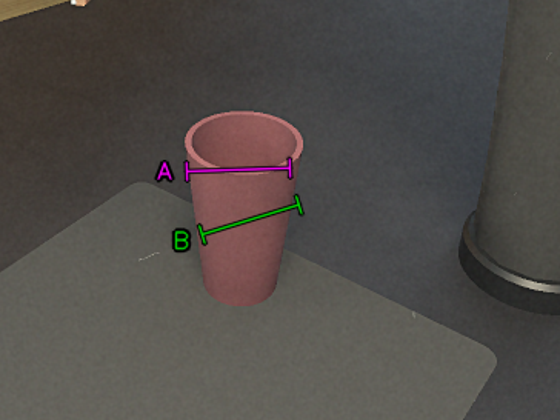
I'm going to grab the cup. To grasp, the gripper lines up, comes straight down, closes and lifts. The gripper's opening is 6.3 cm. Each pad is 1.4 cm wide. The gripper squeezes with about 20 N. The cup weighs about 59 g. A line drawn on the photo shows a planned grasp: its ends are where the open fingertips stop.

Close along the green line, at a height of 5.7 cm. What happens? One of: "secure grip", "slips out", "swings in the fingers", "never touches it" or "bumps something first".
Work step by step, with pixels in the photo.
Open fingertips: (202, 234) and (298, 204)
Way in: a finger hits the cup at (298, 133).
Answer: bumps something first
